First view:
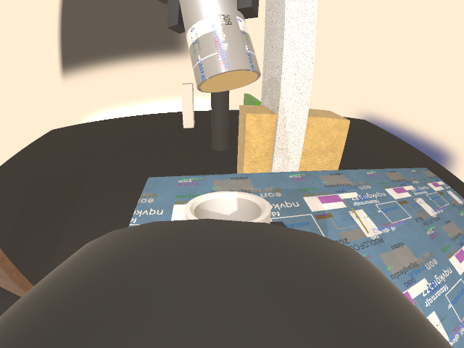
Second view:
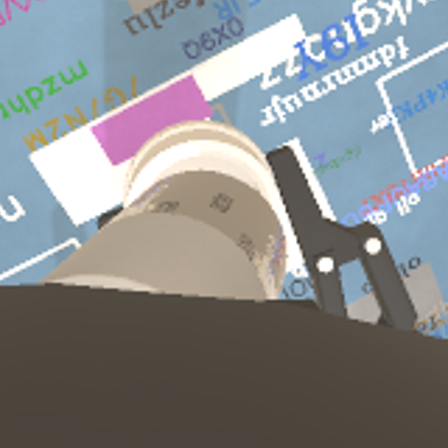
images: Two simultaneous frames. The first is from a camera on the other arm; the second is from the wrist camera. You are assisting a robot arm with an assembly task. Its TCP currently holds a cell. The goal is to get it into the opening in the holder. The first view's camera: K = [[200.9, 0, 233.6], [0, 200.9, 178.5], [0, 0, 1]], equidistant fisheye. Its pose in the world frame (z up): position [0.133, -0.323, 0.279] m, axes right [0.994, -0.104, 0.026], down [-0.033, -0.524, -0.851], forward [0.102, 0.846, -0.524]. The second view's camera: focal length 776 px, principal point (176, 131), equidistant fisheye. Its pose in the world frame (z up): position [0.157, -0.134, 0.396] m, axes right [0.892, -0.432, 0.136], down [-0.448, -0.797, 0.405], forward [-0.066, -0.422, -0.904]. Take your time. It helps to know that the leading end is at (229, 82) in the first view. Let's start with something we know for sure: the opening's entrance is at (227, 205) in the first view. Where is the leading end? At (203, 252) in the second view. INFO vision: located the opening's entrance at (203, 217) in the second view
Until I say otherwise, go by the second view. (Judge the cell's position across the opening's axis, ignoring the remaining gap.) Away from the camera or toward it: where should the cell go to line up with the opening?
Away from it

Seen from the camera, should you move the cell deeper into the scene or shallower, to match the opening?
Deeper

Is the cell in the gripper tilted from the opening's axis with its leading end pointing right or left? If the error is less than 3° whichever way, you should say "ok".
Right

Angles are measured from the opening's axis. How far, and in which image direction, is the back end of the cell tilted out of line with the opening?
14° to the left

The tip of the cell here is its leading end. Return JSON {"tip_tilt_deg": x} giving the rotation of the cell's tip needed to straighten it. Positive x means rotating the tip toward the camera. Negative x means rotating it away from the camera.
{"tip_tilt_deg": 4}

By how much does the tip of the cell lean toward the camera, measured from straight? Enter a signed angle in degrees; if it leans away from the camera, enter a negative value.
-4°
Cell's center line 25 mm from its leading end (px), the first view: (219, 41)
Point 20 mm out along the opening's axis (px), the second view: (207, 240)
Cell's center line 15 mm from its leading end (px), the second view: (186, 278)
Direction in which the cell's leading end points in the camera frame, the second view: [0.22, -0.15, 0.96]
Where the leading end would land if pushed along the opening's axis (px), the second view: (191, 176)
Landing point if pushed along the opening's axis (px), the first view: (229, 197)
